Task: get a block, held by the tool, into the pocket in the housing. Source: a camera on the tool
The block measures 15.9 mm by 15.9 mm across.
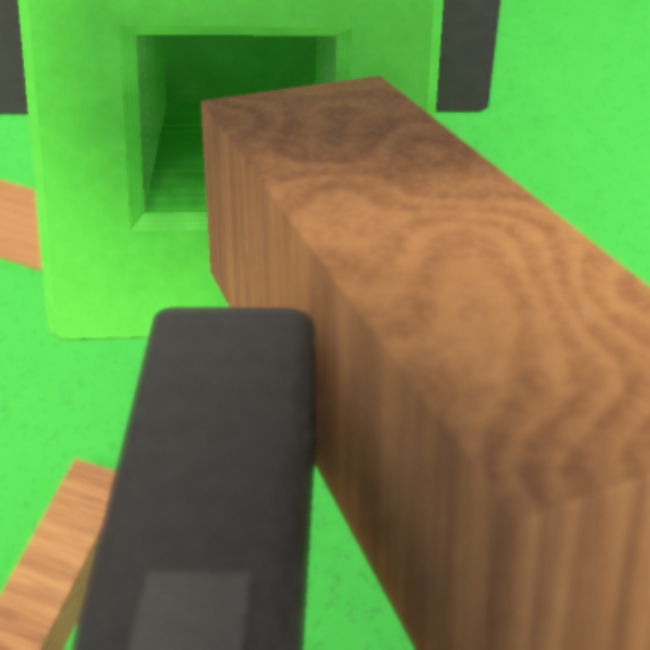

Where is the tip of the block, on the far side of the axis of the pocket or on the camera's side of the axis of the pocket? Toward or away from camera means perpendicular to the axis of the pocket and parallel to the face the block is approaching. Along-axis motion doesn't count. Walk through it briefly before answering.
Tip at (294, 172), pocket at (238, 131)
Gap along the axis ≈ 6.5 mm
Pushed straight in, it lands at (292, 141)
Its miss has a component of 11.6 px away from the camera
Scale that way ≈ 9.87 px/mm
Offset = 11.6 / 9.87 = 1.2 mm
Answer: far side

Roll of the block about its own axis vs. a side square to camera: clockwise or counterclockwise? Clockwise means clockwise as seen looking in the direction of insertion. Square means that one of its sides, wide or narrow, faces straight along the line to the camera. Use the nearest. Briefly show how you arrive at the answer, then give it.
Across its tip, its midline runs from (205, 188) to (378, 158)
Square to the camera, that would run from (223, 232) to (364, 114)
So it's rolled about 34° clockwise
Answer: clockwise

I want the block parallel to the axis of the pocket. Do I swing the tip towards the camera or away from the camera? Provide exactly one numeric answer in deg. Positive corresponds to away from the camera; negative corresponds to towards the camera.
-1

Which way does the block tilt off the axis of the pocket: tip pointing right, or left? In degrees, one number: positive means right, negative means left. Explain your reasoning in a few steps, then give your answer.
Tip at (294, 172)
30 mm back along its center line: (459, 370)
If it were straight, that would be at (315, 399)
The difference has a component of 147.6 px right
At about 16.52 px/mm, that's 147.6 / 16.52 = 8.9 mm
Its rear end leans asin(8.9 / 30) = 17° that way, so its tip points left
Answer: -17
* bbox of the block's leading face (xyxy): [200, 75, 379, 271]
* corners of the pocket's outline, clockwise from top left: (134, 39), (337, 39), (332, 216), (142, 219)
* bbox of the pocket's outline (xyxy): [134, 39, 337, 219]
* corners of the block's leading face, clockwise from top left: (200, 100), (379, 75), (377, 236), (209, 271)
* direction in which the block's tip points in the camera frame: [-0.40, -0.32, 0.86]
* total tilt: 17°
